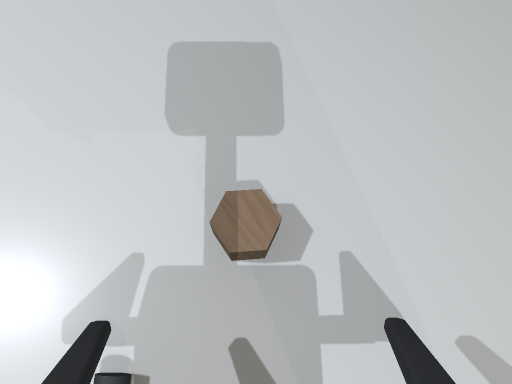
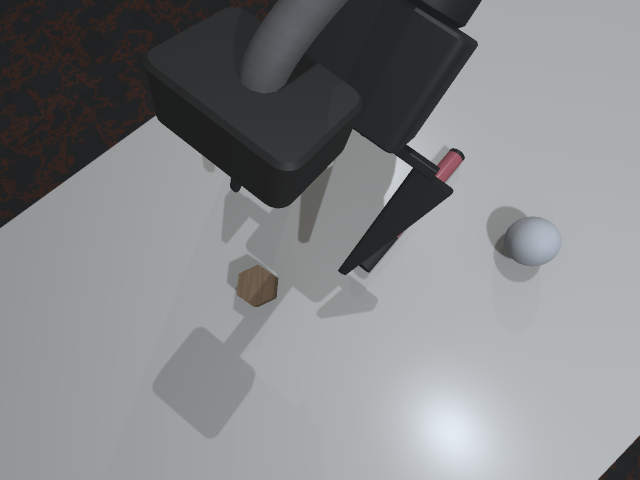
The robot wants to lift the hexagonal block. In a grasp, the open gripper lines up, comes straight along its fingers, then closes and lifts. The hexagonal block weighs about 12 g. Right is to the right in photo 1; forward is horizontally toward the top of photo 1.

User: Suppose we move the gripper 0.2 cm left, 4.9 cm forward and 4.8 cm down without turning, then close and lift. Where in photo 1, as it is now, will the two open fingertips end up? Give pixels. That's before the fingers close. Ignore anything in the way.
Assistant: (149, 224) and (339, 223)

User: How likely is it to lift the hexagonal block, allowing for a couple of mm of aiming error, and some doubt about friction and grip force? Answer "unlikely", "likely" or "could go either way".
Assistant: likely
